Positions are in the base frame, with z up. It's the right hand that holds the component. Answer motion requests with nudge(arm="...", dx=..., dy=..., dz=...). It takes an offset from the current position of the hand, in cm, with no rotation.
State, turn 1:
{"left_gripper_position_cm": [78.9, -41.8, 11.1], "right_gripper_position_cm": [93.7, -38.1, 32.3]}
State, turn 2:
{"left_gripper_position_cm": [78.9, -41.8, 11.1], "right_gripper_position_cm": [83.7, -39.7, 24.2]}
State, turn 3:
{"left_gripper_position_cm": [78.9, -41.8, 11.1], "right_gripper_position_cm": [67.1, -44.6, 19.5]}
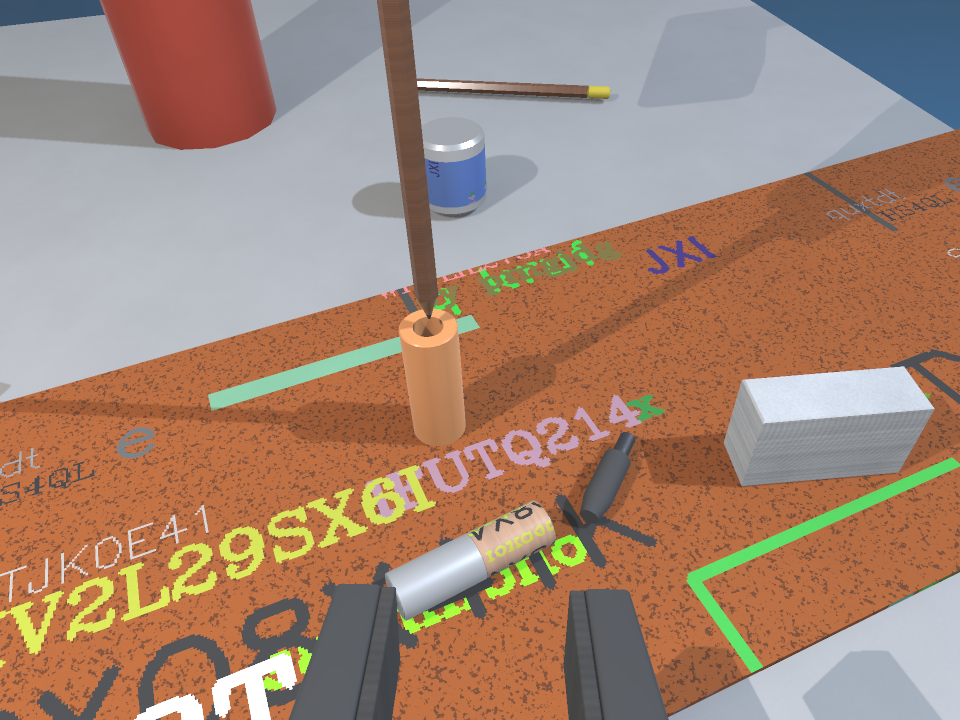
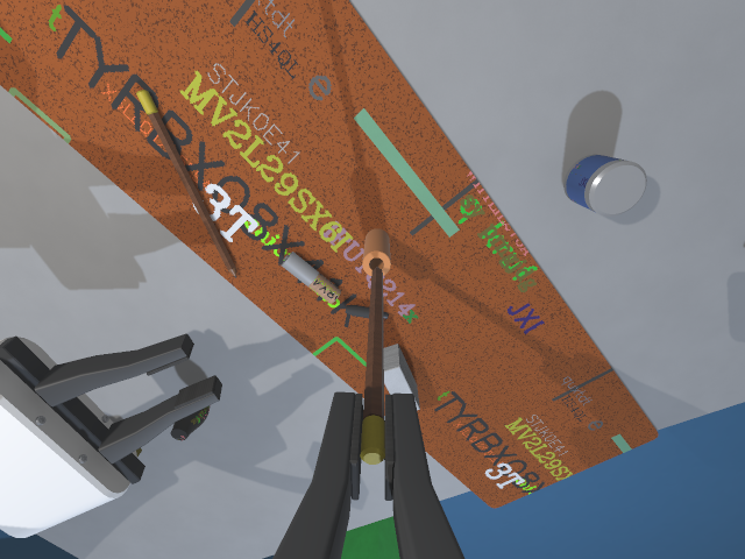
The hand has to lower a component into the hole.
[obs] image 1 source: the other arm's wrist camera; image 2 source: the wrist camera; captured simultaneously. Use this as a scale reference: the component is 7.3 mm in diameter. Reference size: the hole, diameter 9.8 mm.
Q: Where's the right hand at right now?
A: [67.1, -44.6, 19.5]
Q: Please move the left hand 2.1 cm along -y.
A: nudge(arm="left", dx=0.0, dy=-2.1, dz=0.0)
